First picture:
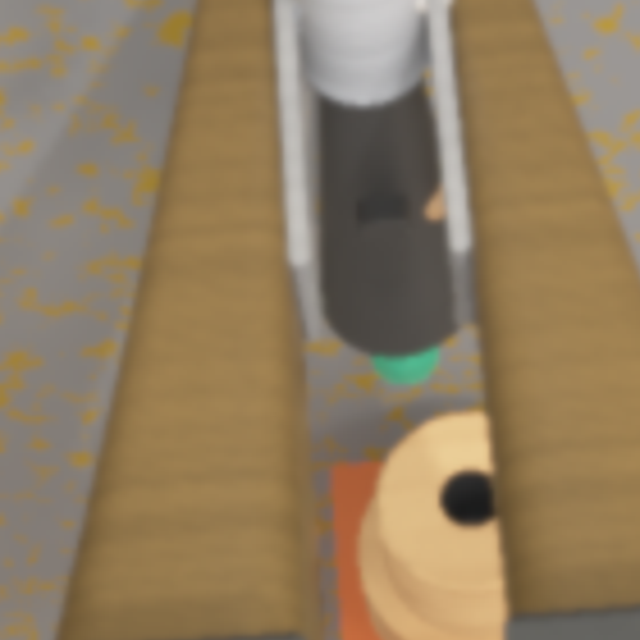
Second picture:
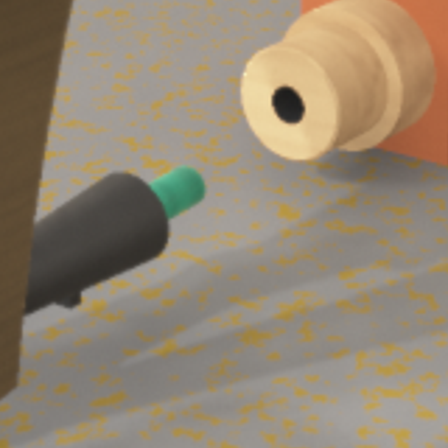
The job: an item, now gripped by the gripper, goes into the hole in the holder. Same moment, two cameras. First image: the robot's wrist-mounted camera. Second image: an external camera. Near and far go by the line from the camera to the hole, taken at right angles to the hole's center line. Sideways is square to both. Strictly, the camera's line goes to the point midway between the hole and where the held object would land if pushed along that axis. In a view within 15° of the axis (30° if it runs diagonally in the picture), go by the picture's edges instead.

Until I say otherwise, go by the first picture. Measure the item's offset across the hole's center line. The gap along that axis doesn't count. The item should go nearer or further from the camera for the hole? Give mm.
Nearer, 1.3 mm.
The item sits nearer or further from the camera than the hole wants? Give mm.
Further, 1.3 mm.
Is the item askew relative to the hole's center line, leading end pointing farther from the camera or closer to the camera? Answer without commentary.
closer
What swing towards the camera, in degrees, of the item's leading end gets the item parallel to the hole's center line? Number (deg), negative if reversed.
-2
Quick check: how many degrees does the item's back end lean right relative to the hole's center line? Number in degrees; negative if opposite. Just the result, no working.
0
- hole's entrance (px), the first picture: (471, 498)
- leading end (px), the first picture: (405, 356)
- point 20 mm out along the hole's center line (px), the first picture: (462, 389)
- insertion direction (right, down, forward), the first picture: [0.12, 0.47, 0.87]
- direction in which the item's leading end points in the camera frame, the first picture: [0.12, 0.50, 0.86]
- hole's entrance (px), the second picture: (288, 105)
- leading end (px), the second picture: (190, 184)
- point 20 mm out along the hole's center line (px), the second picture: (182, 156)
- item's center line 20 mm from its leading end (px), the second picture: (65, 253)
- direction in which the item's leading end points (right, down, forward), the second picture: [0.47, -0.33, 0.82]
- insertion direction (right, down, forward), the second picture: [0.48, -0.31, 0.82]
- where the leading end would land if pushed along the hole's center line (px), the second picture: (313, 121)
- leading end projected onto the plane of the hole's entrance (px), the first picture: (421, 486)
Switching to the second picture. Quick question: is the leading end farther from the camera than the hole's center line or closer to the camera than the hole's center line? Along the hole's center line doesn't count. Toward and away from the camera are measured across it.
closer
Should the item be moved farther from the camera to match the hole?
Yes
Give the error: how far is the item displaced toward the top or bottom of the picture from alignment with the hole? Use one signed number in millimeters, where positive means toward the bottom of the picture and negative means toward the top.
+3.2 mm
